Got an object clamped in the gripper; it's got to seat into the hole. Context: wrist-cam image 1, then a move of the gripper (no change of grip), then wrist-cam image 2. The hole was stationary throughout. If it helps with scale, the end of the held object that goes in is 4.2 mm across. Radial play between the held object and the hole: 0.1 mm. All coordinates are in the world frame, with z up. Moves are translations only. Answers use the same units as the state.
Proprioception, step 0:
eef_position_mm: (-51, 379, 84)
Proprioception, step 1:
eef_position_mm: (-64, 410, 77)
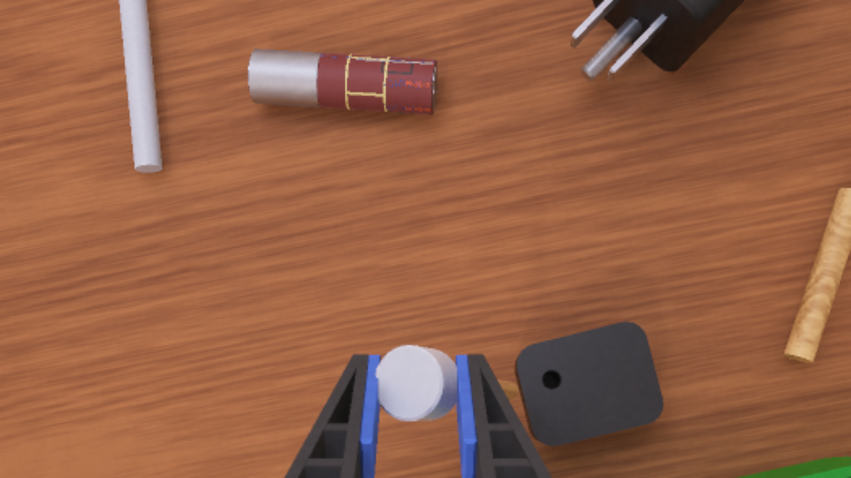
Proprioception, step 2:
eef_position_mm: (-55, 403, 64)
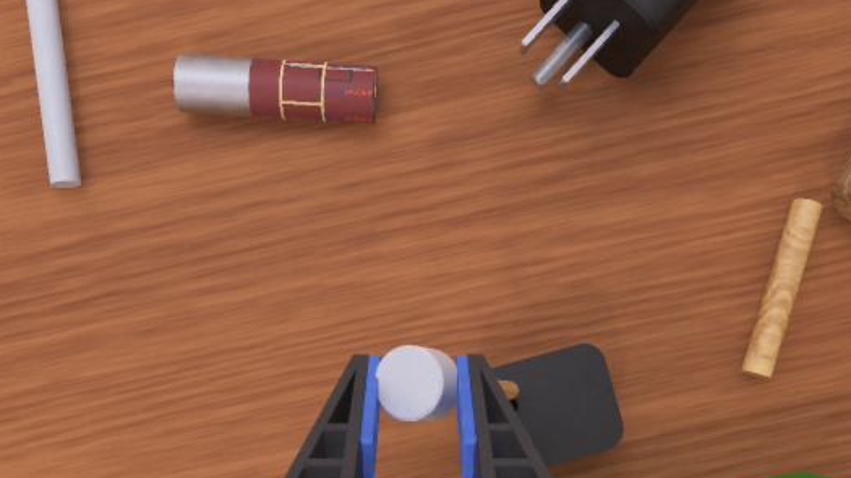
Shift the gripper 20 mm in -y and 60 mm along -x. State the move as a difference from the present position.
(-60, -20, 0)
